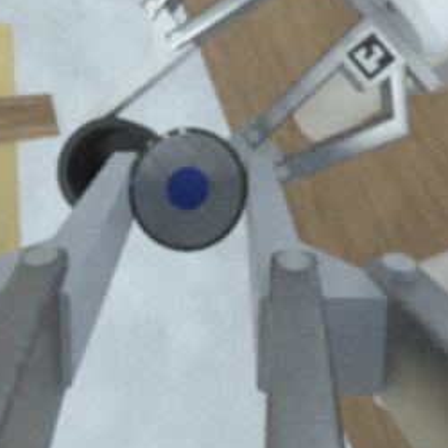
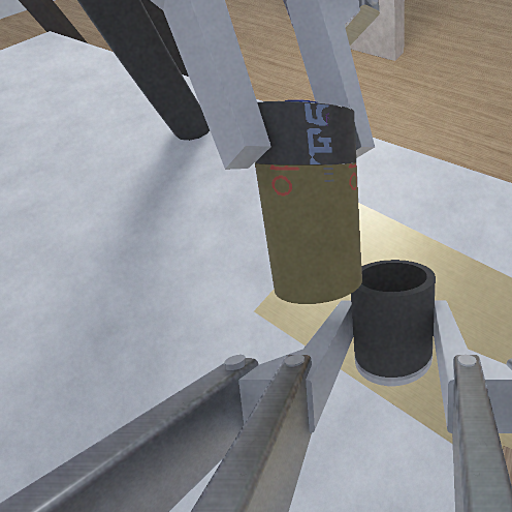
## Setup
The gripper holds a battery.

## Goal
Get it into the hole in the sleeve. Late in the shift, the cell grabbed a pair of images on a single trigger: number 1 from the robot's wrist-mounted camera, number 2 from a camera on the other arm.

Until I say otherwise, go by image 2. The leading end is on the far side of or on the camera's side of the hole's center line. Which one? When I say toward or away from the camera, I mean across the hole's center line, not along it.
Camera's side

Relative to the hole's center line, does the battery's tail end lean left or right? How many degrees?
0°
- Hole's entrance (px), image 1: [107, 167]
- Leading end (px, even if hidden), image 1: [199, 177]
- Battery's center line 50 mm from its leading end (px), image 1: [187, 188]
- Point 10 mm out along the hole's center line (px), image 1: [100, 168]
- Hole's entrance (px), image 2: [393, 275]
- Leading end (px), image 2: [320, 283]
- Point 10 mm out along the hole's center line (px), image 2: [392, 251]
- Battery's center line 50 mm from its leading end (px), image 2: [302, 107]
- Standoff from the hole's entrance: 7.4 mm
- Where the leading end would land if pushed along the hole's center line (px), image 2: [322, 304]
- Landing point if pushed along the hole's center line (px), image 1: [200, 176]

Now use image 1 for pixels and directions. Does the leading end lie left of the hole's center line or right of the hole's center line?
Right

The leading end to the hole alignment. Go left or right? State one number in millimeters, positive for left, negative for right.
30.6
